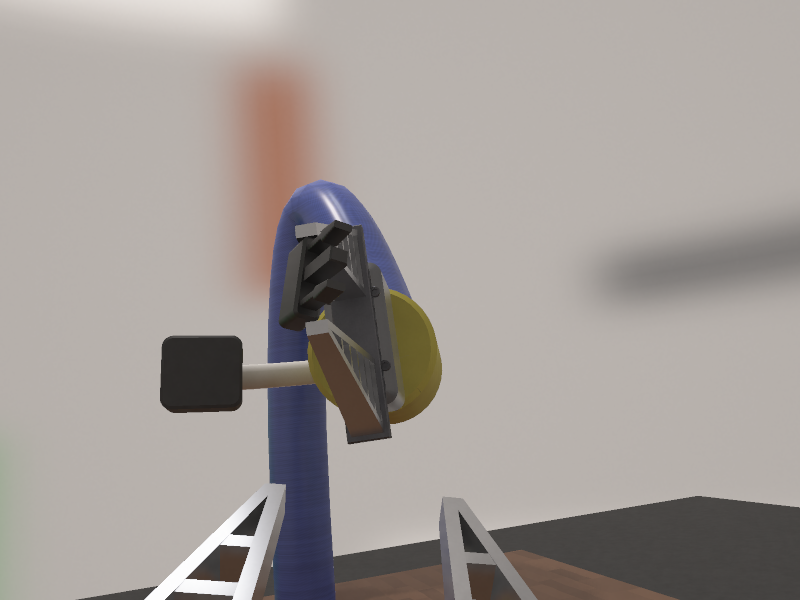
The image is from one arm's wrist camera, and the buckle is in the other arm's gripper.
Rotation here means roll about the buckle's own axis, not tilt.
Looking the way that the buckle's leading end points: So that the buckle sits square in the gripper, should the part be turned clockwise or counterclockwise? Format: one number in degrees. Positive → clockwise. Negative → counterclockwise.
14

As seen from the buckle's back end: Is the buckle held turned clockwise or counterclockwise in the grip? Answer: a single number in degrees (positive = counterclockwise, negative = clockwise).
14

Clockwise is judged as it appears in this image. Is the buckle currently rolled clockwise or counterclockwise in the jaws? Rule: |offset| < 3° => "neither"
clockwise

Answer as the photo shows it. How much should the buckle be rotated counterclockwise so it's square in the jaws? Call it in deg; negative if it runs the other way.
14
